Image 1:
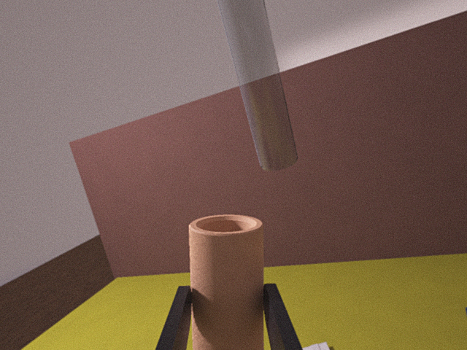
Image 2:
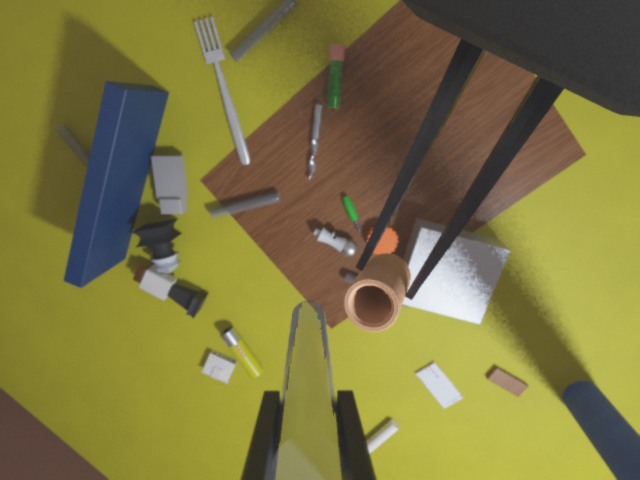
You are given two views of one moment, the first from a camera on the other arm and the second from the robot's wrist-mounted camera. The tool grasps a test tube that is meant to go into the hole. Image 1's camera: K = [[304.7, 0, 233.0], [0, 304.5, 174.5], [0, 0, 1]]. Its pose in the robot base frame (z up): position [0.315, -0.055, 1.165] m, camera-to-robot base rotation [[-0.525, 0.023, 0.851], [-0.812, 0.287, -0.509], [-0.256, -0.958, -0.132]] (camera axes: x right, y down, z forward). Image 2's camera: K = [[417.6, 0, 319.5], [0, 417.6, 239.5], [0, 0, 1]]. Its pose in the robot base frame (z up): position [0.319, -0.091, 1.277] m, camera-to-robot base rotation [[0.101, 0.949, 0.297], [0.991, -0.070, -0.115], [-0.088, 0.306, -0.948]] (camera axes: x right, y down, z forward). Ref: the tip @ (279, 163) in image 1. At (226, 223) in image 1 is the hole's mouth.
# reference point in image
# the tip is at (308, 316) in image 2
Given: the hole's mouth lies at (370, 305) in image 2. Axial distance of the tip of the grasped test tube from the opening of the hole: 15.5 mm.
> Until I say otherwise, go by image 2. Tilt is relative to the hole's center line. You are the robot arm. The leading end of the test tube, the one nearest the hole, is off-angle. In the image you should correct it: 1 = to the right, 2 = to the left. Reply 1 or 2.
1

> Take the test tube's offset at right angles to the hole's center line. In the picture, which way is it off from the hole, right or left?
left

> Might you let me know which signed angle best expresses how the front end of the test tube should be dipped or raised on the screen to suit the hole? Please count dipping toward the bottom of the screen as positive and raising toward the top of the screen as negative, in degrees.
-5°

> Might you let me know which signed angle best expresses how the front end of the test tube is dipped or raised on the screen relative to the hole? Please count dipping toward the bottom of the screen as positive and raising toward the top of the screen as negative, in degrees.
+5°
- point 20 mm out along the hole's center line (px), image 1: (224, 150)
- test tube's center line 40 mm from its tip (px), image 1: (245, 18)
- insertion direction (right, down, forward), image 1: [0.01, 0.99, 0.11]
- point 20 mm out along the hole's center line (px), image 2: (357, 328)
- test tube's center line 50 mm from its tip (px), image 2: (308, 387)
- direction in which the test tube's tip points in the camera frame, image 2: [-0.03, -0.13, 0.99]
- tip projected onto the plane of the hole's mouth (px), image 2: (322, 300)
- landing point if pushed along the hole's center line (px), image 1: (279, 215)

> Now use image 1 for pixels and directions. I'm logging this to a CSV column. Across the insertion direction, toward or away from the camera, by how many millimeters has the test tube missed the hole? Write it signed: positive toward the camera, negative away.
-9.5

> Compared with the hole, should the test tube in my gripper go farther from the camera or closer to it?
It should go closer to the camera.
